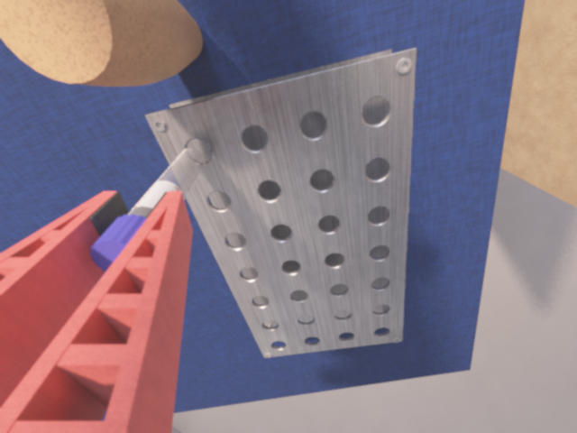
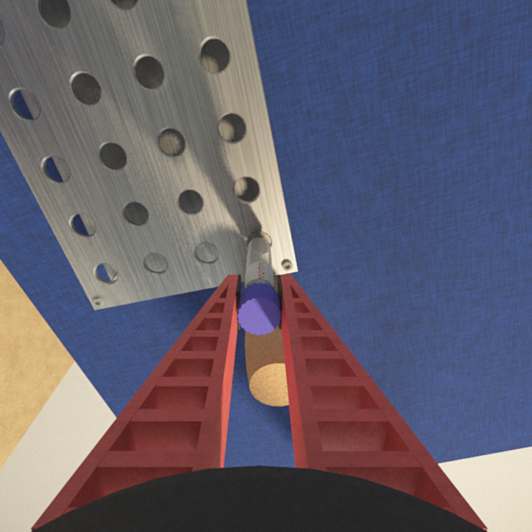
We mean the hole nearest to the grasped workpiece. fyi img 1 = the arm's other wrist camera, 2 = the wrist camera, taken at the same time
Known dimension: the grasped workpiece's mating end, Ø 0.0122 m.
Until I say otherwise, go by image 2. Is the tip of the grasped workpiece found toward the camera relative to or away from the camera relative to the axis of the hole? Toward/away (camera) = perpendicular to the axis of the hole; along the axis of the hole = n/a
Toward

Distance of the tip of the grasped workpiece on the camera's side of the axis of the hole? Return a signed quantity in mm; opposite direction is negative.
1

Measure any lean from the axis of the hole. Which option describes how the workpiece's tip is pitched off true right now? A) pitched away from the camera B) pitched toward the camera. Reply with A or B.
A
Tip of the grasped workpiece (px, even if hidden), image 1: (193, 159)
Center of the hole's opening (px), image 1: (198, 151)
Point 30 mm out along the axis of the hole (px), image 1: (177, 174)
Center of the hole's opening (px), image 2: (259, 243)
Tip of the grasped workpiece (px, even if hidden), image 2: (259, 247)
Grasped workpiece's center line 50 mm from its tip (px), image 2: (259, 291)
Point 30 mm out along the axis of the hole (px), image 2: (259, 268)
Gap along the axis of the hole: 8 mm
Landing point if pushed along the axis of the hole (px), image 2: (259, 241)
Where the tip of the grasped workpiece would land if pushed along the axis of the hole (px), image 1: (198, 153)
